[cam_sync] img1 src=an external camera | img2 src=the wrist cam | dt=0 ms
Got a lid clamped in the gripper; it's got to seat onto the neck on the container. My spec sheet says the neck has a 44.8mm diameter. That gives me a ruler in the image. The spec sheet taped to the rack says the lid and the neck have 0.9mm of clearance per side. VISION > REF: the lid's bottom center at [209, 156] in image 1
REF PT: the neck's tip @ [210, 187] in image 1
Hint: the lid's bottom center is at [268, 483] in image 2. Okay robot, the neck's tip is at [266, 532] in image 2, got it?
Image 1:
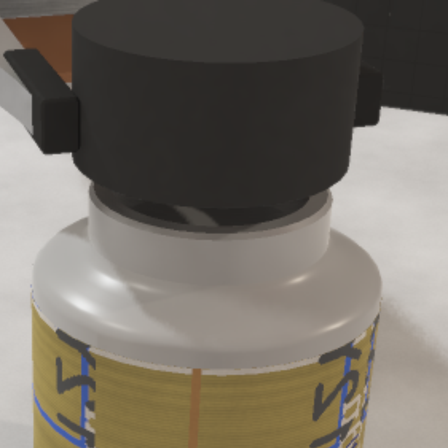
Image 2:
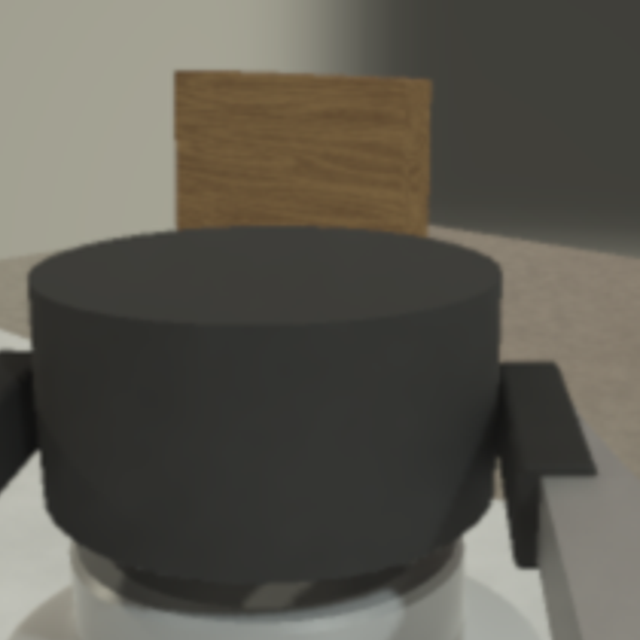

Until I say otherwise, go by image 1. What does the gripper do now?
It's lined up and straight, so push it straight on.
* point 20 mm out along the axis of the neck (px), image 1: [215, 81]
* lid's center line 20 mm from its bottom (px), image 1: [215, 48]
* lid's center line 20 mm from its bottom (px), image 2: [265, 309]
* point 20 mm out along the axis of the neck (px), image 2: [261, 362]
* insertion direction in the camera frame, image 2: [-0.02, 0.98, 0.21]
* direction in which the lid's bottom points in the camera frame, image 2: [-0.02, 0.98, 0.21]
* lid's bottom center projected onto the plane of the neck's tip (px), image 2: [270, 532]
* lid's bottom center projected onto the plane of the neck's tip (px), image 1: [207, 187]
